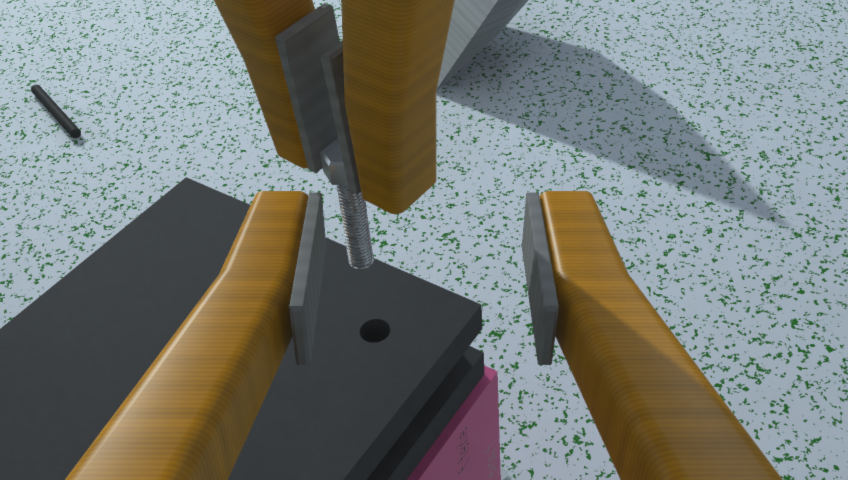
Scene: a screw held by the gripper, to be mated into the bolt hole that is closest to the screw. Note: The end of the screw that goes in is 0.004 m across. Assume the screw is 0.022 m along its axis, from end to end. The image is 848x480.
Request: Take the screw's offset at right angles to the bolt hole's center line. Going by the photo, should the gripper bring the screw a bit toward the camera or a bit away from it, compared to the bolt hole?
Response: A bit toward the camera, 4.2 mm.
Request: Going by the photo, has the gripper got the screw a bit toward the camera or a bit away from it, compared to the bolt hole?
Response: A bit away from the camera, 4.2 mm.
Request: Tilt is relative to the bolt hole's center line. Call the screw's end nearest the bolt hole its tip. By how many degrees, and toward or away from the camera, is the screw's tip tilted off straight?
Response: 1.5 degrees, toward the camera.
